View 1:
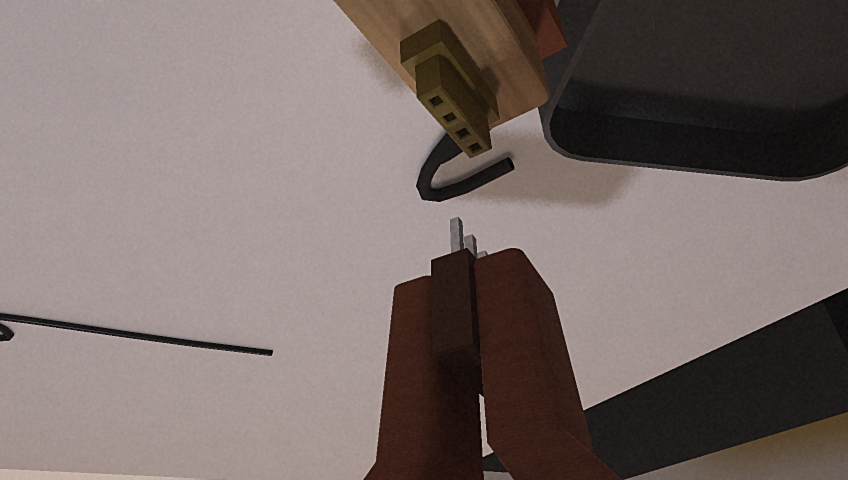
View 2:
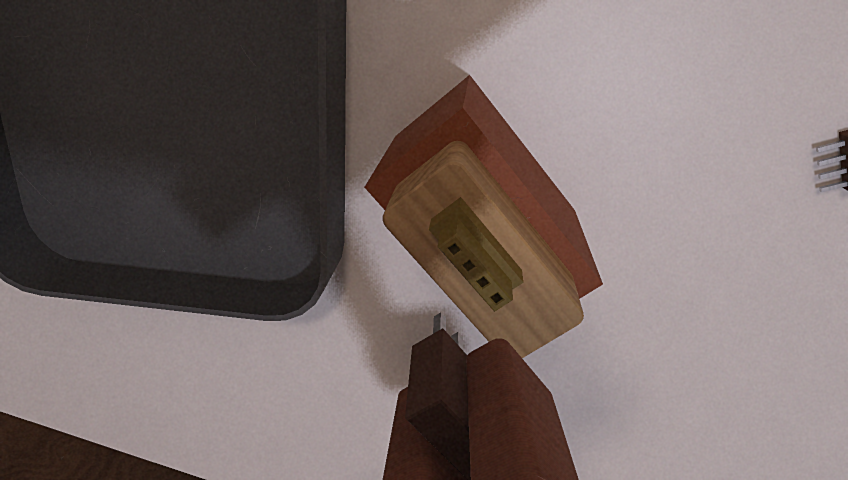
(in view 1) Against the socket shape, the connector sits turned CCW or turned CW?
CW

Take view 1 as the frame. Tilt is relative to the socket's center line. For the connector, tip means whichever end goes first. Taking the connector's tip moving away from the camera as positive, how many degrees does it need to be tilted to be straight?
-4.9°

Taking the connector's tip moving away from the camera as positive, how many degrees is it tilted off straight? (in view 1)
4.9°

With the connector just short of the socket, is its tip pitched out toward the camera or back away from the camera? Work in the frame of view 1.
Back away from the camera

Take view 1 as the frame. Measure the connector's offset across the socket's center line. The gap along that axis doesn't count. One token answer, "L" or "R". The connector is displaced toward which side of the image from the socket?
R

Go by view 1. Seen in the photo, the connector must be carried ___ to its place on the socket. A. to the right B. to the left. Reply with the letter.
B

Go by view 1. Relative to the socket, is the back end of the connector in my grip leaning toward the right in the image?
No

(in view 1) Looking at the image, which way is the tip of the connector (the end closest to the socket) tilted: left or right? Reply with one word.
right
